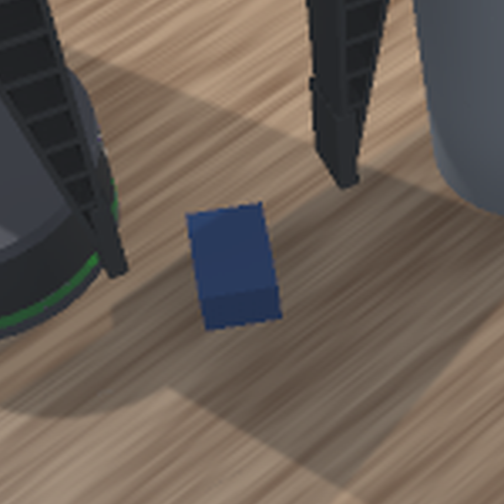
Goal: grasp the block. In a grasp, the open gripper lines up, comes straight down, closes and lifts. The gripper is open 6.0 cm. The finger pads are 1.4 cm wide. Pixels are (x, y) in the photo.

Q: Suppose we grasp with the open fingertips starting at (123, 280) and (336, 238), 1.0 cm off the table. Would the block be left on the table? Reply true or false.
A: false
